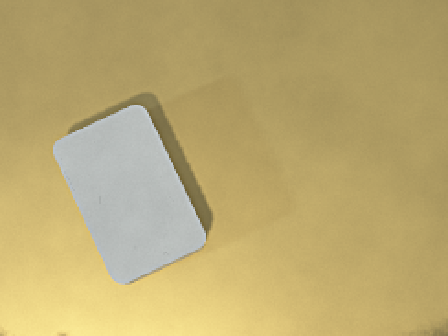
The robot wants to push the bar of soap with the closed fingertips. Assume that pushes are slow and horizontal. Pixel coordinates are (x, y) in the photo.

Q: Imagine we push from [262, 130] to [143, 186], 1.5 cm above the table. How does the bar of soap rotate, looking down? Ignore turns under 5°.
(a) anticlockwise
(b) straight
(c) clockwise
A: b
